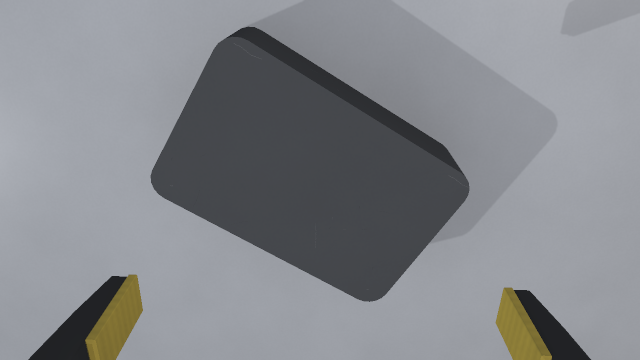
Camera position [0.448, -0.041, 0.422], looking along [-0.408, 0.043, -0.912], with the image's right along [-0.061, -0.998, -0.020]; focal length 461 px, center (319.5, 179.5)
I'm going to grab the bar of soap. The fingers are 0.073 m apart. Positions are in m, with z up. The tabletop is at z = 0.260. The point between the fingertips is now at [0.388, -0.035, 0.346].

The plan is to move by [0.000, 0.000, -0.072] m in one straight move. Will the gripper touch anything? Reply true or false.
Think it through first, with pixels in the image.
Path of the gripper's tip: [319, 298] to [323, 164]
Height above the table: 0.086 m to 0.014 m
After 0.060 m, a finger hits the bar of soap at [442, 170].
Answer: true

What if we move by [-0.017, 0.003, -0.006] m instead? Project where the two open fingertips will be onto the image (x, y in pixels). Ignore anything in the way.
[154, 333] and [469, 344]

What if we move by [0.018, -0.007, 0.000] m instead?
[156, 213] and [545, 226]
